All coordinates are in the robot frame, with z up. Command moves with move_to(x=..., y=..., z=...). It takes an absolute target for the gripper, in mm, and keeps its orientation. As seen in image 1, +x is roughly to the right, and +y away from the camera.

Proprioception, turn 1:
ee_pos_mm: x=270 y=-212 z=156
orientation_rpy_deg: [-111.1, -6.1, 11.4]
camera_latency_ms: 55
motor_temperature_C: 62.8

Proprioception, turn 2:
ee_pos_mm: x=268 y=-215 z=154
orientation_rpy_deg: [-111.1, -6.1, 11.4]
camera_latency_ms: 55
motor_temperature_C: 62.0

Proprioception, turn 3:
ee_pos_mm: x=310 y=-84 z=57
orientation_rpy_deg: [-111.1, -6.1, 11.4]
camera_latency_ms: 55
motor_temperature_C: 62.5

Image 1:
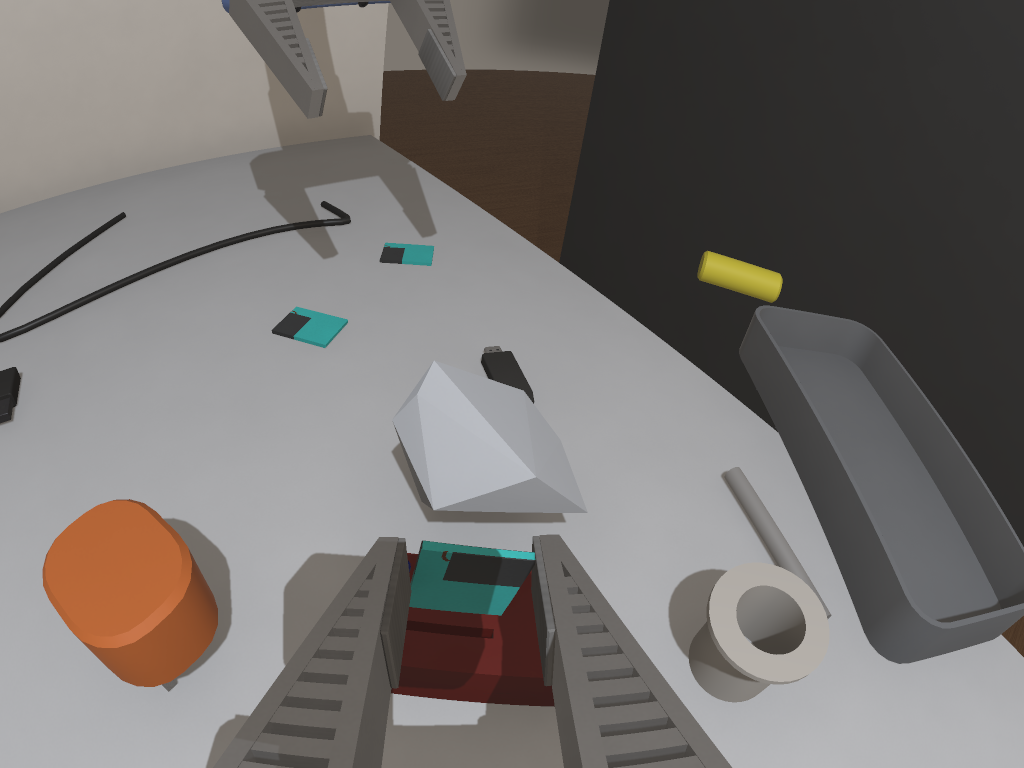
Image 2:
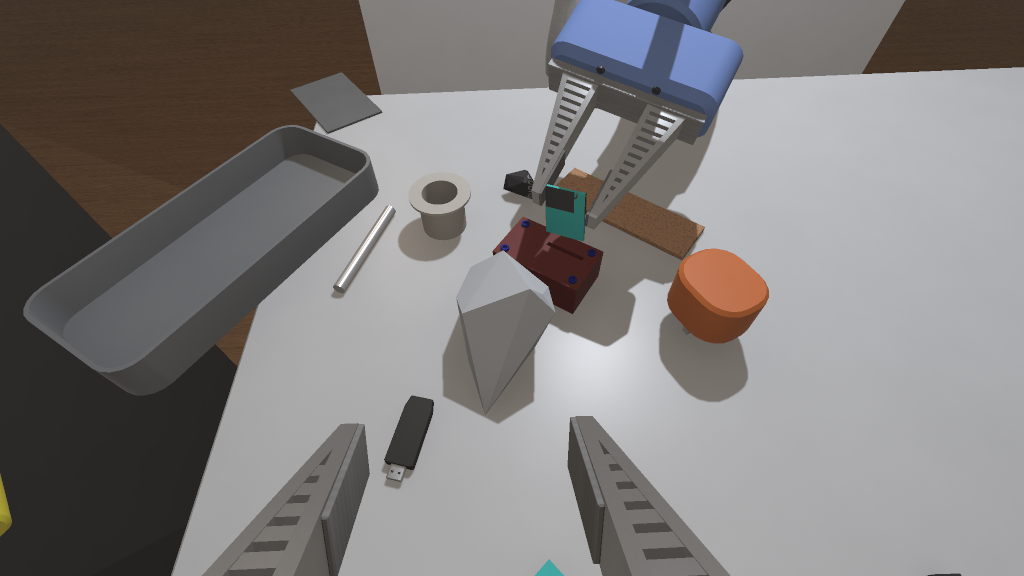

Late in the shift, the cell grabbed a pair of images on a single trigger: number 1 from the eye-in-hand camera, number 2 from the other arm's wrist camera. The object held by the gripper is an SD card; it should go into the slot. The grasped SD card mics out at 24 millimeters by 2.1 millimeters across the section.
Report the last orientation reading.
[-111.1, -6.1, 11.4]
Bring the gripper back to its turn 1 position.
move_to(x=270, y=-212, z=156)
